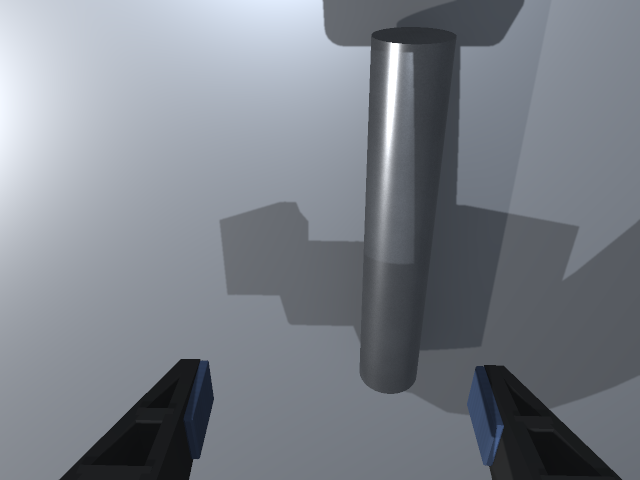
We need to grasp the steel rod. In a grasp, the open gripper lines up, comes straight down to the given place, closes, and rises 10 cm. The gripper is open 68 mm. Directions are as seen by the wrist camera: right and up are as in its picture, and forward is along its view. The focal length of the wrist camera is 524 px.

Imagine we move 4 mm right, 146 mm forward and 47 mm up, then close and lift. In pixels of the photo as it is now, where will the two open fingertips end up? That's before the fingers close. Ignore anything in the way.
(275, 220) and (401, 222)

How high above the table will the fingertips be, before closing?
8 mm

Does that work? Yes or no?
No

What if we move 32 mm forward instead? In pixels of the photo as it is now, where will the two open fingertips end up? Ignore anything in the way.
(232, 352) and (442, 356)

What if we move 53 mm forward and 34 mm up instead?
(241, 247) and (428, 251)

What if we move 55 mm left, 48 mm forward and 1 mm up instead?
(85, 341) and (276, 345)

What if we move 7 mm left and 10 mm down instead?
(186, 419) and (445, 424)

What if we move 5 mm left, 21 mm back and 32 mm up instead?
(170, 259) and (475, 265)

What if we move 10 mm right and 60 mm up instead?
(249, 152) and (508, 156)

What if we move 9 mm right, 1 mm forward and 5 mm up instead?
(247, 361) and (504, 366)
